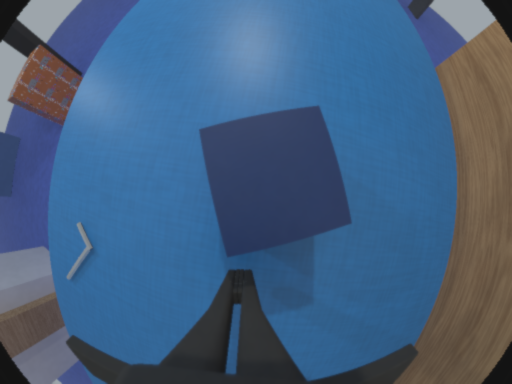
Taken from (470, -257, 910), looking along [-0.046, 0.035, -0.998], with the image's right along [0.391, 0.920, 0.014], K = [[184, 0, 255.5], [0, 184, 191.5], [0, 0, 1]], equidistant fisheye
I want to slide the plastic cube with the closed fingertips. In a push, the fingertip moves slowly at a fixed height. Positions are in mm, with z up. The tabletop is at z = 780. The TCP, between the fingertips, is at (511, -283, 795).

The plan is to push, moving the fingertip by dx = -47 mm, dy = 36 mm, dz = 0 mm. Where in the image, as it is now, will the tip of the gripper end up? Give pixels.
(263, 187)

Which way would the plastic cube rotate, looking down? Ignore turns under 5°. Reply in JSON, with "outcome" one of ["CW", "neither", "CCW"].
{"outcome": "CW"}
